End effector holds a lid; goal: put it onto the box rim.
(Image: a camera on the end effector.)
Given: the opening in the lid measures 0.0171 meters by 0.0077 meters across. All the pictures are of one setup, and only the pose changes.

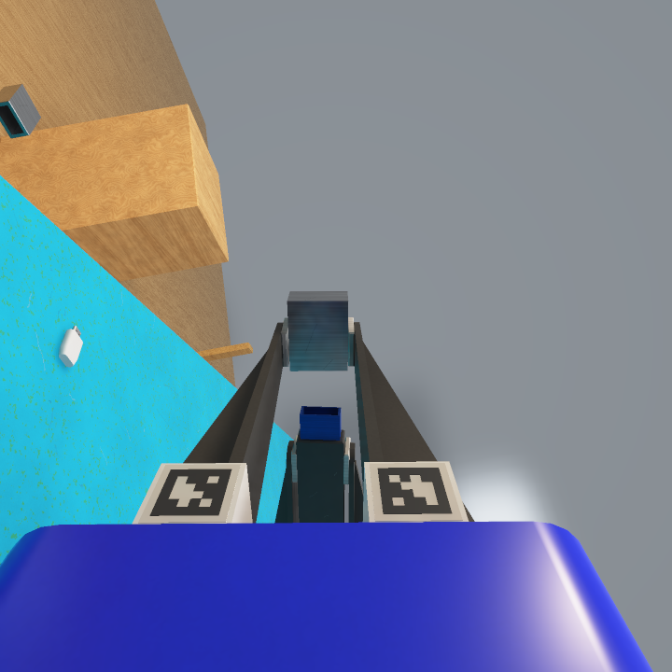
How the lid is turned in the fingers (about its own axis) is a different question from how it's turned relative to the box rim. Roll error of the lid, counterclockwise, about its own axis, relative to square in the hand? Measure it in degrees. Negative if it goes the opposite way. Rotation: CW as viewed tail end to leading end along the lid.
0

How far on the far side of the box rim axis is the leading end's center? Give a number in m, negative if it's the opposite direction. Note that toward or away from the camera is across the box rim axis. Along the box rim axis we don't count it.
-0.002

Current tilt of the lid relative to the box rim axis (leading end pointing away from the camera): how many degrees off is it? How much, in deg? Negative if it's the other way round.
0
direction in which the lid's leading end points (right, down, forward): [0.00, 0.93, 0.37]

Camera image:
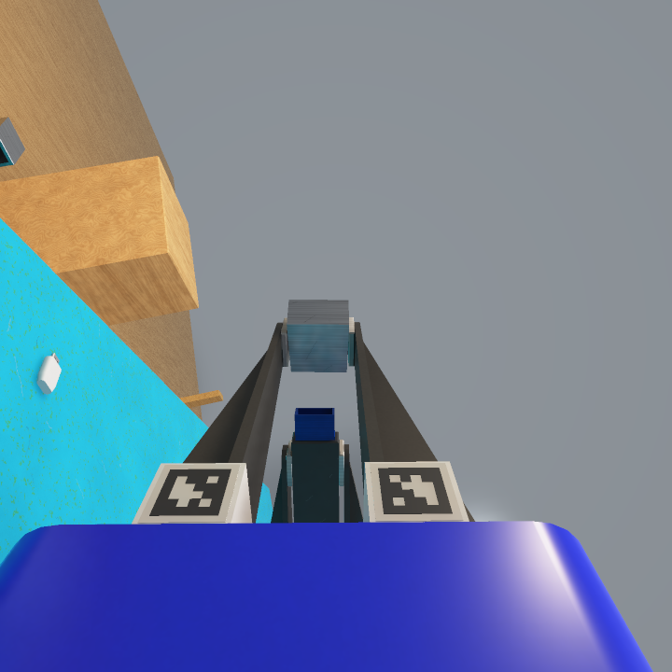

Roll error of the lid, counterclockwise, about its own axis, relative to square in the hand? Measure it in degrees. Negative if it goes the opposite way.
0

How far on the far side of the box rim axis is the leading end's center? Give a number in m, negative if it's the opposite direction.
-0.001

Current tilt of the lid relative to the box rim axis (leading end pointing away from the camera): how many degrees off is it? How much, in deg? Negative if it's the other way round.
32
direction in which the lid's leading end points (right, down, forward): [-0.01, 0.66, 0.75]

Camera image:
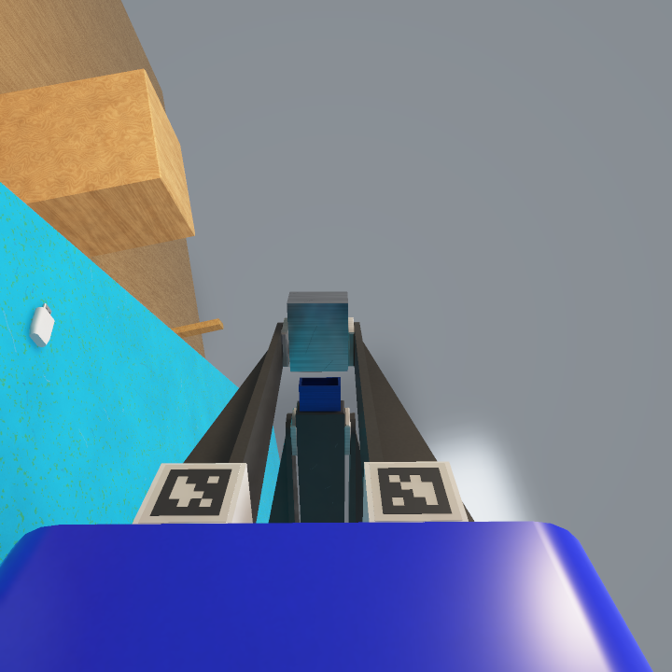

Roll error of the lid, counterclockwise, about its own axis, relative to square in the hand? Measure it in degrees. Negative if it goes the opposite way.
0

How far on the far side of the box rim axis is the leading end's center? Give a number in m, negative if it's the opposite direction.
0.000

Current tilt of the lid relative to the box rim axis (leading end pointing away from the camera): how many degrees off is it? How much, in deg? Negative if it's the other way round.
0
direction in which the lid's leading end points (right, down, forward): [0.01, 0.91, 0.42]

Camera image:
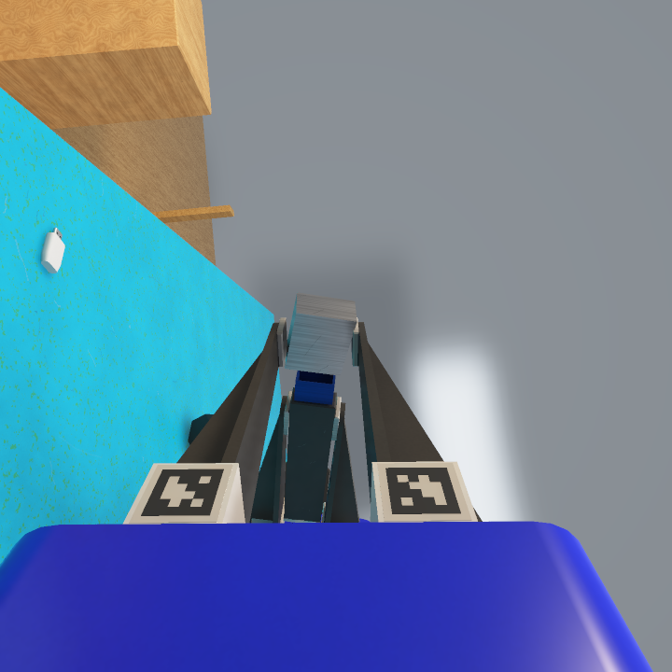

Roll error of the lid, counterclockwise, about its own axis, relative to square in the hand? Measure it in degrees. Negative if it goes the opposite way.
2

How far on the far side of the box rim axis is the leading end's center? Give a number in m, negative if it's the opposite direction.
-0.005

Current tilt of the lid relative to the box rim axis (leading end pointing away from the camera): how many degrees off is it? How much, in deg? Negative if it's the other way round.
3
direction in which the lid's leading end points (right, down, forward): [-0.21, 0.75, 0.63]

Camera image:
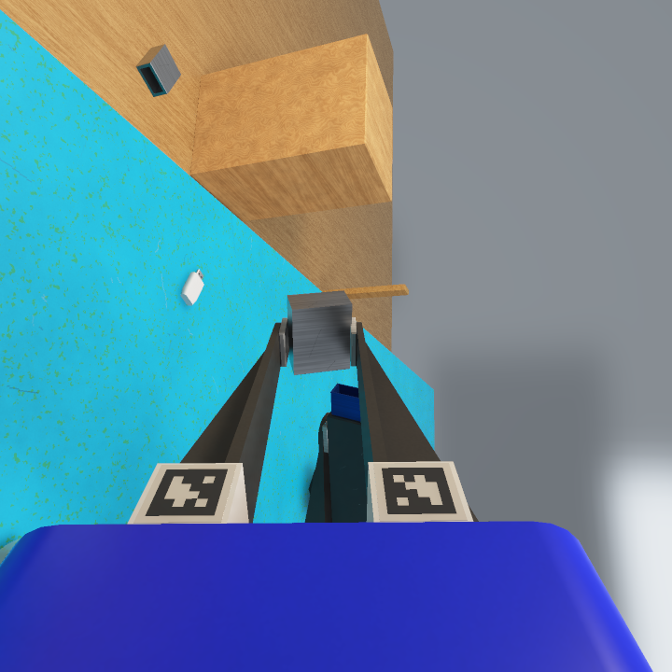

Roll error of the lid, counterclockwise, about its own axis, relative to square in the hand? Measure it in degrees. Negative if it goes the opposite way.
13

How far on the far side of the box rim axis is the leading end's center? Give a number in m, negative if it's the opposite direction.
-0.003

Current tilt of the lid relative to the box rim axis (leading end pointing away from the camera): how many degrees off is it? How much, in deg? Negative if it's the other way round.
1
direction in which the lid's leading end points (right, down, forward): [-0.02, 0.87, 0.49]

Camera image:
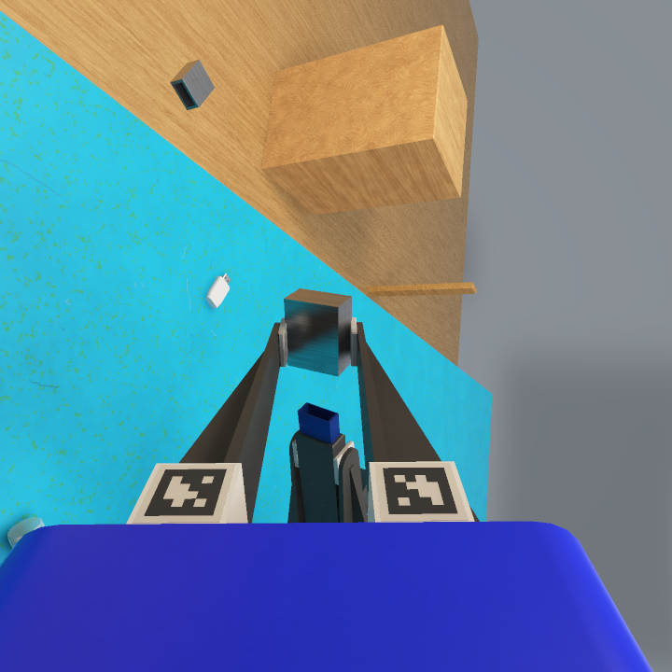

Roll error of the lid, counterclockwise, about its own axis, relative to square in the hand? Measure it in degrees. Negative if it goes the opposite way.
-25

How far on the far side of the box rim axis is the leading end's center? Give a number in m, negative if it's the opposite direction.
-0.004

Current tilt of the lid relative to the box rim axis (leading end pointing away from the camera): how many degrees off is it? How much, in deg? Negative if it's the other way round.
-4
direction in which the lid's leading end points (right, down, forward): [0.01, 0.91, 0.42]

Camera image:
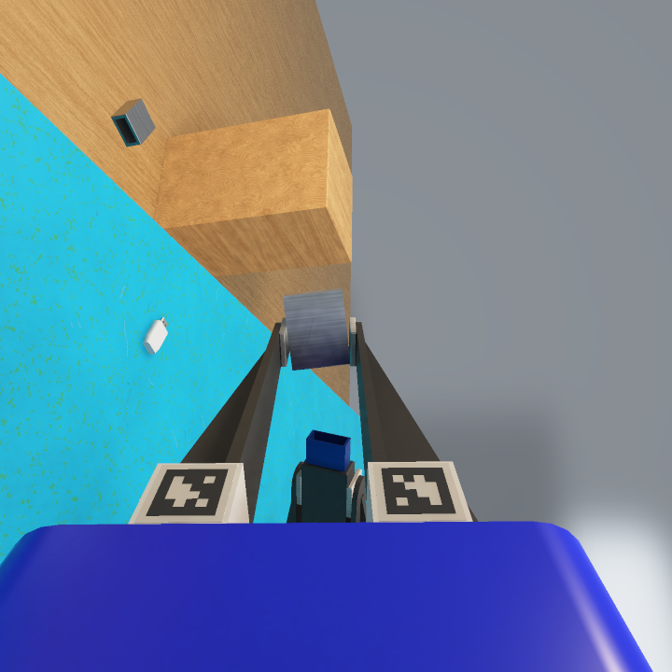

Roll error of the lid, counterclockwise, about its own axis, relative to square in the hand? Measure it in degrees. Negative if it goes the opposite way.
1

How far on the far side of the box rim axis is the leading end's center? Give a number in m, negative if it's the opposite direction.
0.004

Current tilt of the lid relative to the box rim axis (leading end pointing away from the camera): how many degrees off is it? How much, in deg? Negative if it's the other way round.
-13
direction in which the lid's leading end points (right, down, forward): [0.11, 0.98, 0.16]
